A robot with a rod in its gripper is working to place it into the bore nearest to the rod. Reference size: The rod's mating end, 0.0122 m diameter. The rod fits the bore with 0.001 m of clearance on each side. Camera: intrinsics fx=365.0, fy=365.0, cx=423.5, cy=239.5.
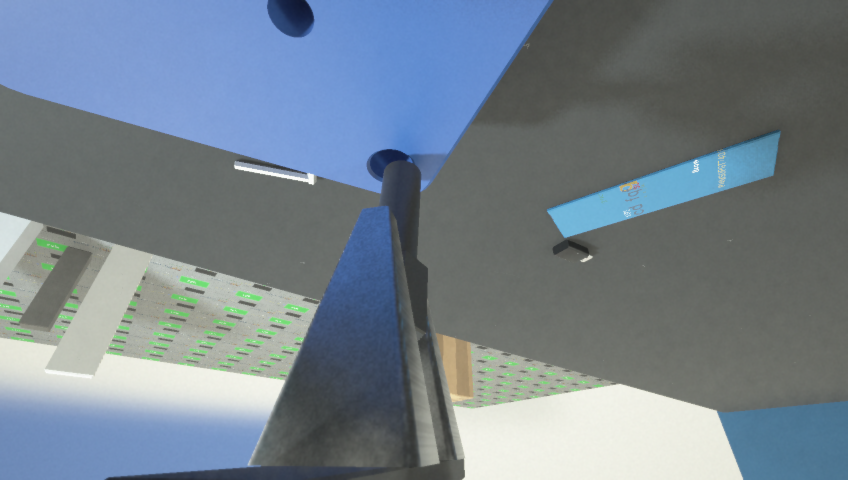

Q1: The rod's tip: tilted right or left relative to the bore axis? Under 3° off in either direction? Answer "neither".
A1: neither
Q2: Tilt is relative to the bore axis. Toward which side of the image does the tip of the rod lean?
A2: Right
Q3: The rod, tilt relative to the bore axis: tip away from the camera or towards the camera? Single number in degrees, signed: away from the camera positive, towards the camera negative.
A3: 5
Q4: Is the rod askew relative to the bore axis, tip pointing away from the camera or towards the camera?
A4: Away
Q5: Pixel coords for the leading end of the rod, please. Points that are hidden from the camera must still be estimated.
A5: (402, 173)
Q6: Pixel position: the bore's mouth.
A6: (391, 167)
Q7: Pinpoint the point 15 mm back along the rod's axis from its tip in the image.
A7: (399, 206)
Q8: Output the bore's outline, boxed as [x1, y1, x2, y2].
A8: [369, 151, 413, 182]
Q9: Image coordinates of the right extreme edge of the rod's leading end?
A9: (418, 175)
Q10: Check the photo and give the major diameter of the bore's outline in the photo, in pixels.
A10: 44
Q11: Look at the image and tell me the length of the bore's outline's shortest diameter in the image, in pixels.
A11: 31
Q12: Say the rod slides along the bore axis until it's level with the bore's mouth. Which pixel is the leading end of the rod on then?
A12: (403, 167)
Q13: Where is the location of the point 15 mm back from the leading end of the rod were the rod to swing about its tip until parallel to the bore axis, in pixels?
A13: (400, 210)
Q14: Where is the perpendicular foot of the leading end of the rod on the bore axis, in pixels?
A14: (390, 173)
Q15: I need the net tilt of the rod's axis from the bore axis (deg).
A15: 6
